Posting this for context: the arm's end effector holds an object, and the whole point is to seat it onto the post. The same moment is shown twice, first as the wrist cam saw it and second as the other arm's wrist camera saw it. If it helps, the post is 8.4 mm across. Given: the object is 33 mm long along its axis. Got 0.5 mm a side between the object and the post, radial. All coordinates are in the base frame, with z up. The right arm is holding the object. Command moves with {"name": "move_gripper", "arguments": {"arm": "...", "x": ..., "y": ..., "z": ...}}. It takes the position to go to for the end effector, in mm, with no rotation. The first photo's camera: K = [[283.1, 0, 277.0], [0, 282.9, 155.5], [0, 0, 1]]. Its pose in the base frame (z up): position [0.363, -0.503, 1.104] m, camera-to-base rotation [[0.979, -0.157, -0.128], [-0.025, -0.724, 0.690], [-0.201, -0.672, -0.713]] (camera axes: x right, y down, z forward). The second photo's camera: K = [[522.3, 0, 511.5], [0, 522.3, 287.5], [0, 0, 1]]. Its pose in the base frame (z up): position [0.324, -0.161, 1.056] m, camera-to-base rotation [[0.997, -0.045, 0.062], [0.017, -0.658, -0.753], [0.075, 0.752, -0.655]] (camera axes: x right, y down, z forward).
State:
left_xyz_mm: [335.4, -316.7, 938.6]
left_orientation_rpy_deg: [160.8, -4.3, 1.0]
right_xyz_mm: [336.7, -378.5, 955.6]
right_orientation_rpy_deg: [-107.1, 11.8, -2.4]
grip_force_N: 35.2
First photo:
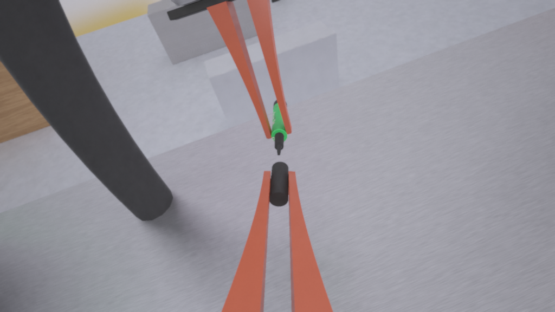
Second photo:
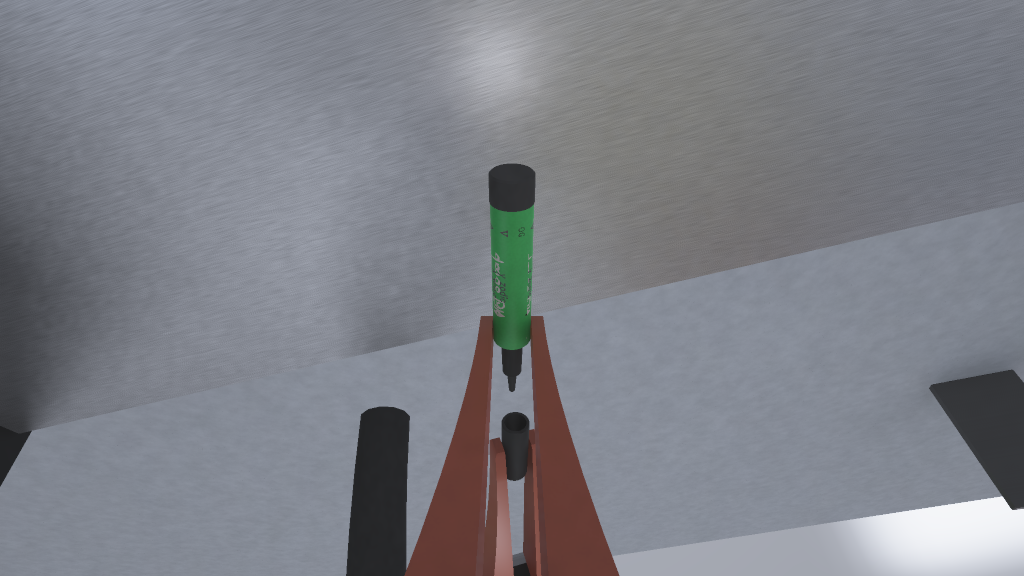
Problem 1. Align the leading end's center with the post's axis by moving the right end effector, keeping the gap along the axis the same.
{"name": "move_gripper", "arguments": {"arm": "right", "x": 335.2, "y": -378.6, "z": 955.0}}
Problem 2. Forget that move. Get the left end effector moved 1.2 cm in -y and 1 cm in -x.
{"name": "move_gripper", "arguments": {"arm": "left", "x": 325.4, "y": -328.7, "z": 938.6}}
